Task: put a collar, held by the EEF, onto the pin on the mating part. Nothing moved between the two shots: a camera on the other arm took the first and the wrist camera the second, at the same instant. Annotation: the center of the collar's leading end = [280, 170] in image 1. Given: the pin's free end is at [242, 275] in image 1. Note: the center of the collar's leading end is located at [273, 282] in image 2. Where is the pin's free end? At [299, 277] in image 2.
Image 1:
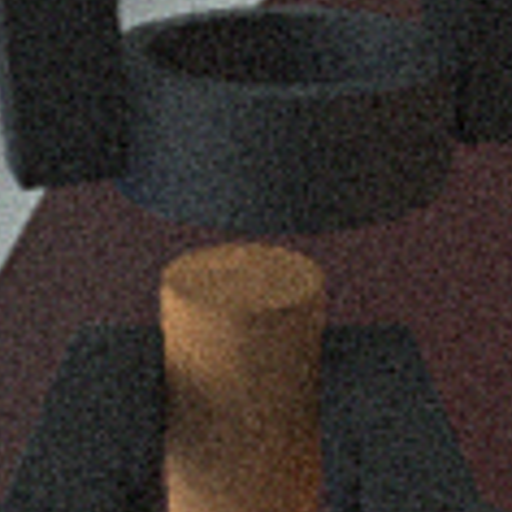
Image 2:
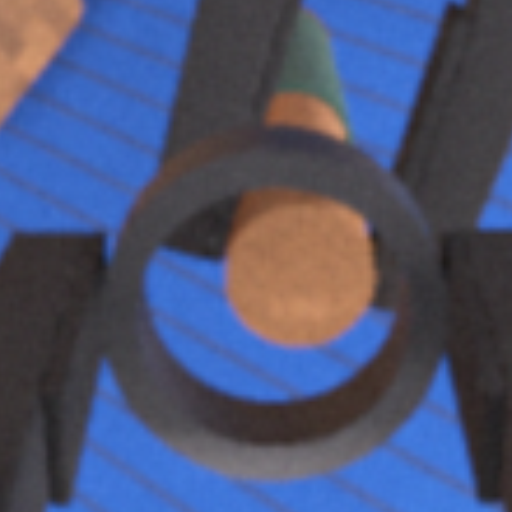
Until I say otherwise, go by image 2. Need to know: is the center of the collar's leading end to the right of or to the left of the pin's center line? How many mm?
Left, 3 mm

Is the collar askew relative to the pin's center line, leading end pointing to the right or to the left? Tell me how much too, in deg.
0°

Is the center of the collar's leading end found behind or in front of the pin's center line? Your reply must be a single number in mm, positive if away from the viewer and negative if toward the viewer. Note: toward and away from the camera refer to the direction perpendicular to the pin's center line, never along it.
-3

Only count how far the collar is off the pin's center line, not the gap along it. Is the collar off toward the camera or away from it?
toward

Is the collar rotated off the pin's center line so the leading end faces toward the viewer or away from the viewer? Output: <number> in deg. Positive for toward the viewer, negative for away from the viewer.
0

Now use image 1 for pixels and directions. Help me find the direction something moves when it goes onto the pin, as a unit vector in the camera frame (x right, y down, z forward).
[0.00, 0.91, 0.40]

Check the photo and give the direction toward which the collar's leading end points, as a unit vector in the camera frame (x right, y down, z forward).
[0.00, 0.91, 0.40]

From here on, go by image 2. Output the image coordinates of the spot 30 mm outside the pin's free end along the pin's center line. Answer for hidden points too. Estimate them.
[305, 378]

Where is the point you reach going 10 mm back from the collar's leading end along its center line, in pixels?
[274, 314]

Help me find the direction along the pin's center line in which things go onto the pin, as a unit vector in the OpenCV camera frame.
[0.00, -0.22, 0.98]

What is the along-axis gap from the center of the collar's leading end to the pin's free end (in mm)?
12 mm

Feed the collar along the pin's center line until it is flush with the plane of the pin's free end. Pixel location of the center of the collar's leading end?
[273, 248]

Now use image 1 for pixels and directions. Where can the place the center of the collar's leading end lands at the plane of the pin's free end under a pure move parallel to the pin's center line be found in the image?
[279, 285]

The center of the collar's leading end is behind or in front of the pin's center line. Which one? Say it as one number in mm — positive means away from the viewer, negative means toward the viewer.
-2
